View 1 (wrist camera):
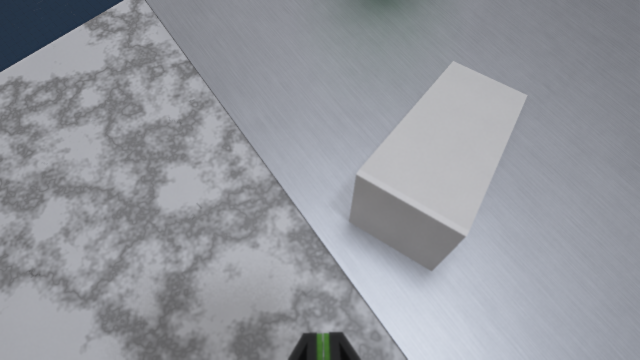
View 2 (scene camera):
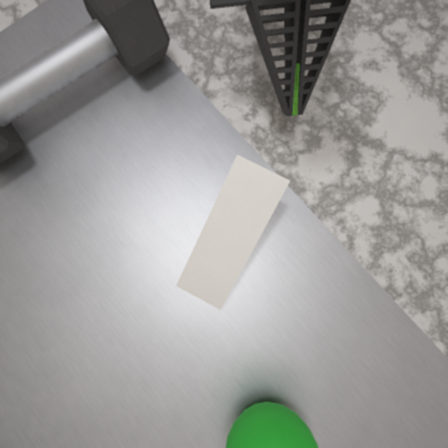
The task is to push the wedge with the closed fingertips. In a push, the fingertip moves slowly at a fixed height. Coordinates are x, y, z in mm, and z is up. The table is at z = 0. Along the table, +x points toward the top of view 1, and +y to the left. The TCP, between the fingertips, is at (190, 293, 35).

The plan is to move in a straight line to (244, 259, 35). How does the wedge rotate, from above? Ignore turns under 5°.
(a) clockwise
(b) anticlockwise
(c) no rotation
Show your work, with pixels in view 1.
The push goes from (323, 346) to (426, 173).
In view 1, it goes mostly up.
The center of mass is at (436, 164). Projected to the push's height, it's at (450, 137).
The push's line passes through the center of mass.
Pushing up, through the center of mass, slides it with almost no turn.
Answer: c
